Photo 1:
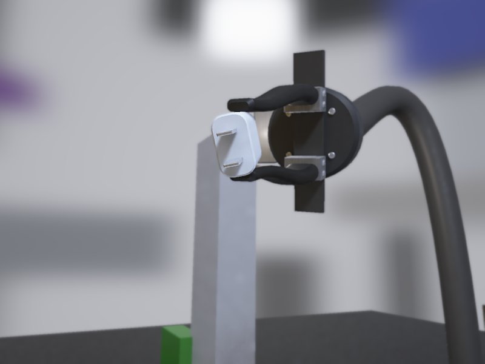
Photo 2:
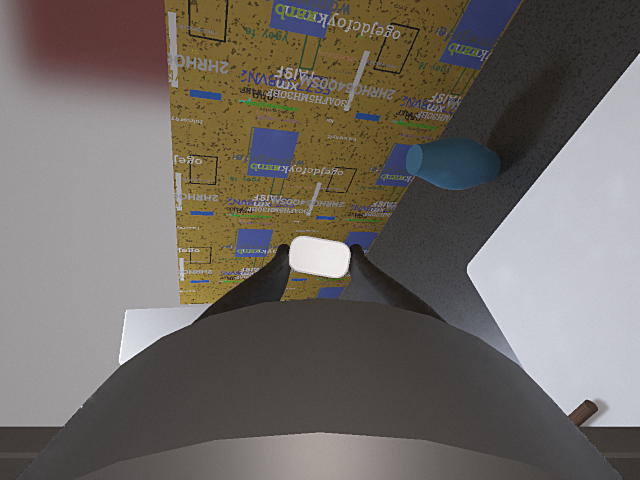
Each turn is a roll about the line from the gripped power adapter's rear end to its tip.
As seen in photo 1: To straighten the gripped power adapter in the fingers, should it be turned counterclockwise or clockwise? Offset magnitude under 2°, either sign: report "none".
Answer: Clockwise

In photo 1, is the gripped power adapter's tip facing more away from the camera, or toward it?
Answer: Toward

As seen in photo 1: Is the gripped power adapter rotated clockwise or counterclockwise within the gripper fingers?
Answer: Counterclockwise

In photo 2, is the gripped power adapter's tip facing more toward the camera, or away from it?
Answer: Away
